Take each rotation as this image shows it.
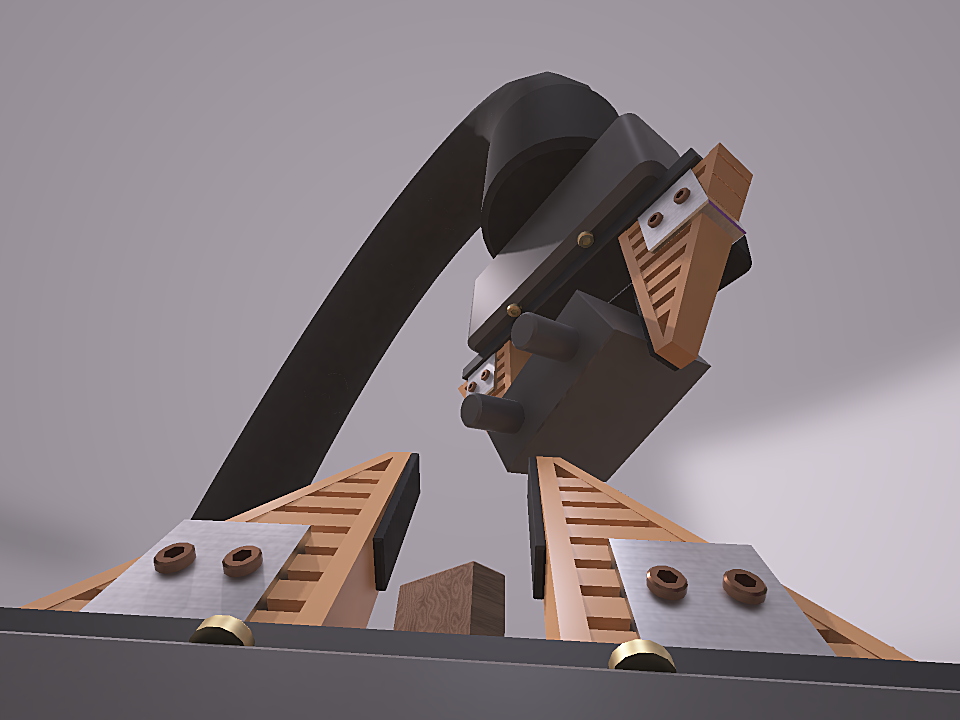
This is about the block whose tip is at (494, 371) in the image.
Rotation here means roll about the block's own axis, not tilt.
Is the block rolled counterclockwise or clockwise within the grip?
Counterclockwise
